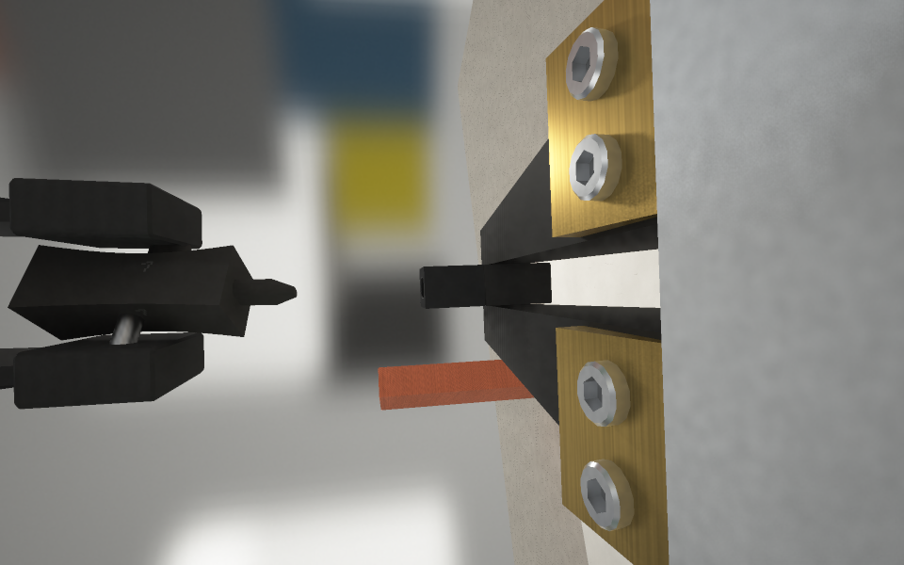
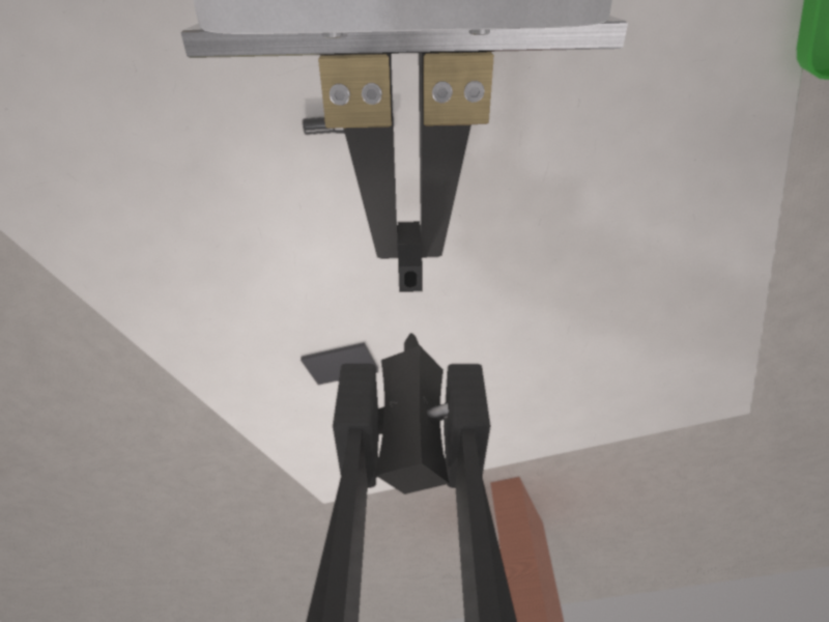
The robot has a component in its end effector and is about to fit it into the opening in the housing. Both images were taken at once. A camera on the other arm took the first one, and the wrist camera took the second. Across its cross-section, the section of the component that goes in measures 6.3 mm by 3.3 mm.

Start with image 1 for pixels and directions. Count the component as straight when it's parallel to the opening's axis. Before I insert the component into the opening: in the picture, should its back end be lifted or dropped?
Dropped
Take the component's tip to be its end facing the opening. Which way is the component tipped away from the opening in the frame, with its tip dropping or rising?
dropping
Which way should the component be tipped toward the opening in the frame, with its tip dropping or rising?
rising
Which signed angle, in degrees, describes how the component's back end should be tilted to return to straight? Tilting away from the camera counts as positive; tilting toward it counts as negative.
-4°
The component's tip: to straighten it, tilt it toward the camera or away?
Away, by 4°.
